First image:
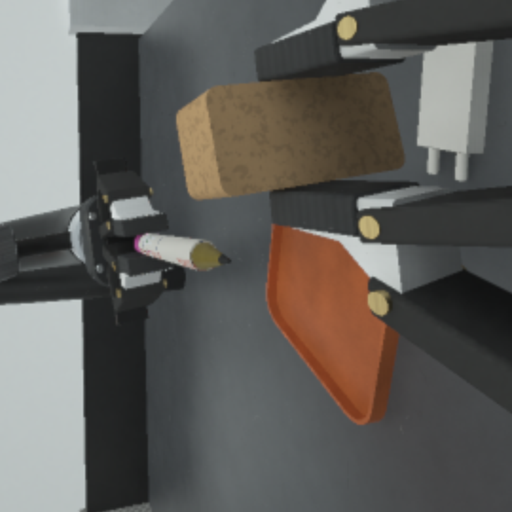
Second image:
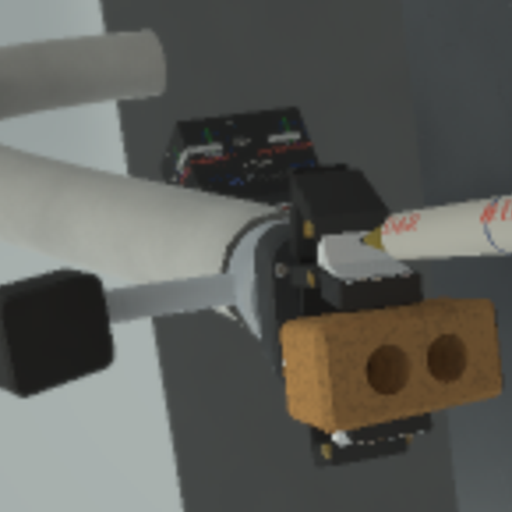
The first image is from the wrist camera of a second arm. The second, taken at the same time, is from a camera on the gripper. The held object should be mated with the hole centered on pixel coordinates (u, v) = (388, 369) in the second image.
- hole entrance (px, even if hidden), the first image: (236, 147)
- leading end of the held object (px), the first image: (229, 261)
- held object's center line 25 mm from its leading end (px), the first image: (200, 255)
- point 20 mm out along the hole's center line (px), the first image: (212, 155)
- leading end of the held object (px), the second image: (360, 240)
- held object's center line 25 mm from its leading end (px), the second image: (408, 235)
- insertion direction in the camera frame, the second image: [-0.47, 0.07, 0.88]
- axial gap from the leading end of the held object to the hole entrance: 5 mm
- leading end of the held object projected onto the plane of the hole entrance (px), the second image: (352, 241)
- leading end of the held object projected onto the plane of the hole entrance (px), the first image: (237, 262)
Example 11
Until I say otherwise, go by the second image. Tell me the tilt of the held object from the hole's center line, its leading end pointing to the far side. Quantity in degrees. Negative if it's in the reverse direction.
0
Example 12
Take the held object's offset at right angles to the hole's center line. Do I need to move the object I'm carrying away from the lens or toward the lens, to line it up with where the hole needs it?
I need to move it away from the lens.
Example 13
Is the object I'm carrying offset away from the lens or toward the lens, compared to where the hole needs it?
It's offset toward the lens.
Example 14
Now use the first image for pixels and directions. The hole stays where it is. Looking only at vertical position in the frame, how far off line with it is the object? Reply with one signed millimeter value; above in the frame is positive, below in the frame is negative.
-34 mm
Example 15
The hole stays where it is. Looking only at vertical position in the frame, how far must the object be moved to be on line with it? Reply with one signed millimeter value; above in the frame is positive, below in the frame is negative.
+34 mm
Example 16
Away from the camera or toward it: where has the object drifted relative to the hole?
Toward it
